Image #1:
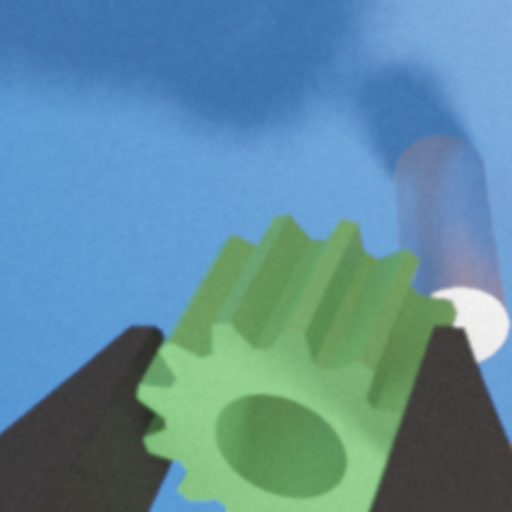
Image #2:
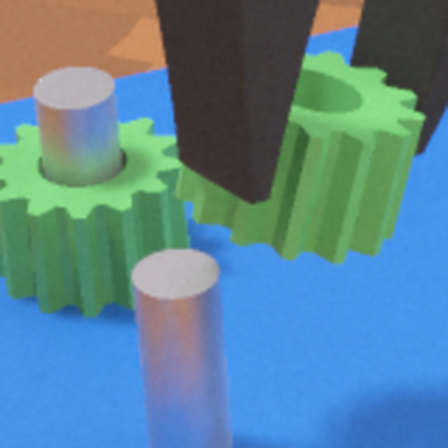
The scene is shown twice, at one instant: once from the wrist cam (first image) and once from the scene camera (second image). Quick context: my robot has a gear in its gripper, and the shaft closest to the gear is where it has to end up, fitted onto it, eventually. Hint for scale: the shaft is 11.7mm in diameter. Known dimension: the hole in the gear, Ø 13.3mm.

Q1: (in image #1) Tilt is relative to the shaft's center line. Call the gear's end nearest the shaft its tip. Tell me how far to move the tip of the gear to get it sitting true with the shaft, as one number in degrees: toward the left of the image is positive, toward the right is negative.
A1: 17°
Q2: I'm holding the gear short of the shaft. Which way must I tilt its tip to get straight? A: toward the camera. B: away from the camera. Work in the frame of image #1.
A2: A
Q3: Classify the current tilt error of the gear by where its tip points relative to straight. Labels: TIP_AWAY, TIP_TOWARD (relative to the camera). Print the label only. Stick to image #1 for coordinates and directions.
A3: TIP_AWAY
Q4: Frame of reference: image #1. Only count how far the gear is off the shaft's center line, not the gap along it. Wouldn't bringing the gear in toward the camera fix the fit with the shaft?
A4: No
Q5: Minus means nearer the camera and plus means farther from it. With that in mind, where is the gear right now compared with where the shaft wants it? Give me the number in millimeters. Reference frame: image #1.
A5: -6.7 mm
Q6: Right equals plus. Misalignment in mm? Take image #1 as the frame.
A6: -13.7 mm
